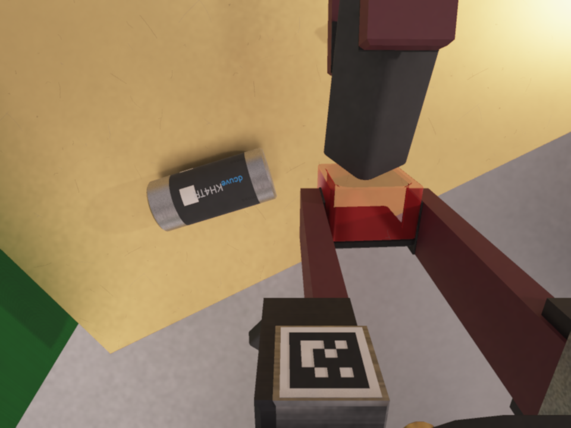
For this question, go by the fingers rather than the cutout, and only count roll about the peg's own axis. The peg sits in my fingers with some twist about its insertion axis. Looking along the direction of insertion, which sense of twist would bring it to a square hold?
Clockwise
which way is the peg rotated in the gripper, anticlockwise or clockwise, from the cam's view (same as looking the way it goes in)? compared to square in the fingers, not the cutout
anticlockwise
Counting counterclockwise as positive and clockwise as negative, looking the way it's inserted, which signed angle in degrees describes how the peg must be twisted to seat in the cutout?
-30°
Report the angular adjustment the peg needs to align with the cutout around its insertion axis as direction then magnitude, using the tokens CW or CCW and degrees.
CW 30
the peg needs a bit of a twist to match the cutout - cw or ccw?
cw
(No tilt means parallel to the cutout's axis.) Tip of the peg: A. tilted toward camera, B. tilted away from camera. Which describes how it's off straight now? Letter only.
B
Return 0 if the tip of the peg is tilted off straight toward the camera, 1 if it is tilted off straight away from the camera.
1
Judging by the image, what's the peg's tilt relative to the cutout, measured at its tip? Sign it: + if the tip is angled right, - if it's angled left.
-5°
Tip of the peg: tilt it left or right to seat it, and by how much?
Right by 5°
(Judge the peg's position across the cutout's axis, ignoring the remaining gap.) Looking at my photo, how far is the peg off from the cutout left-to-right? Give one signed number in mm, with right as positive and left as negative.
-1 mm
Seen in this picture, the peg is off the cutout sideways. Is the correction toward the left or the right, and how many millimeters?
Toward the right, 1 mm
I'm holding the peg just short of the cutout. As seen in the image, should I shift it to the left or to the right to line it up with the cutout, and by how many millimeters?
To the right, 1 mm
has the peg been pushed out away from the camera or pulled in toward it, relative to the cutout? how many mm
pushed out away from the camera, 2 mm
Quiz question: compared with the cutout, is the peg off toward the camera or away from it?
Away from it
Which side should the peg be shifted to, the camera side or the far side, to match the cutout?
The camera side, 2 mm.
